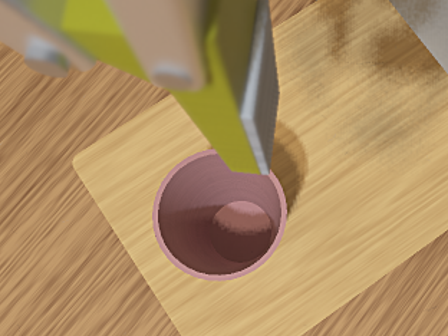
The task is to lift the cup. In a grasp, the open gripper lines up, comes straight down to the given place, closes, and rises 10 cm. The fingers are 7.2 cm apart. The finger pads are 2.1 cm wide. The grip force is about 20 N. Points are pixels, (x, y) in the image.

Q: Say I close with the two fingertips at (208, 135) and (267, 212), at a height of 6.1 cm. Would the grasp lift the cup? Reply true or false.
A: false
